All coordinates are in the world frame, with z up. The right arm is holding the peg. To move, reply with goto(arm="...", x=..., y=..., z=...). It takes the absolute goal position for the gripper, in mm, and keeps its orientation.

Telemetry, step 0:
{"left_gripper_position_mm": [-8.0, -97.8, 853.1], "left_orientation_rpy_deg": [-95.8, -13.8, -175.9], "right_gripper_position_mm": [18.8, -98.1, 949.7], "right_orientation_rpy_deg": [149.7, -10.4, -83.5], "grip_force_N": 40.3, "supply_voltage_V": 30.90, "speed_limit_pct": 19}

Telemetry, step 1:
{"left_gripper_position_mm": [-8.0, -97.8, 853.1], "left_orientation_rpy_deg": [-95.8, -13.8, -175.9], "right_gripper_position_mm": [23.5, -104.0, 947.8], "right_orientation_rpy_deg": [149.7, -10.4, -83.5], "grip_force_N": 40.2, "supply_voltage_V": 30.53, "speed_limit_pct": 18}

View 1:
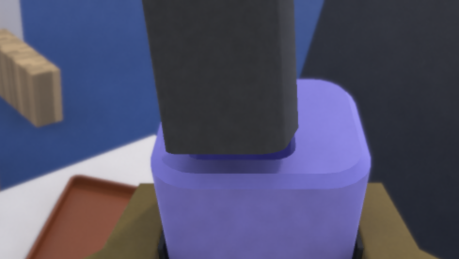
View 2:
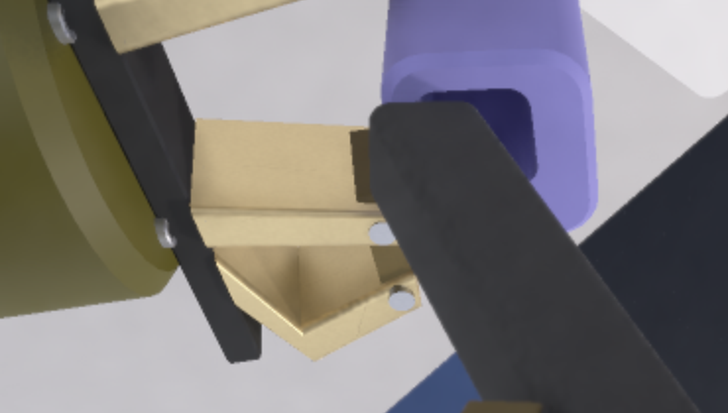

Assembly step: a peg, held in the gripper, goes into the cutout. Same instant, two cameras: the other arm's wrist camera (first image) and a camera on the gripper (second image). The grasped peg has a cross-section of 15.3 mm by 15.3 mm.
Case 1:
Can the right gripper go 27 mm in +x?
goto(arm="right", x=50.5, y=-104.0, z=947.8)

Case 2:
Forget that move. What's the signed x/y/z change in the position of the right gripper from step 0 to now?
[4.7, -5.9, -1.9]

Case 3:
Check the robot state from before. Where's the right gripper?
[23.5, -104.0, 947.8]
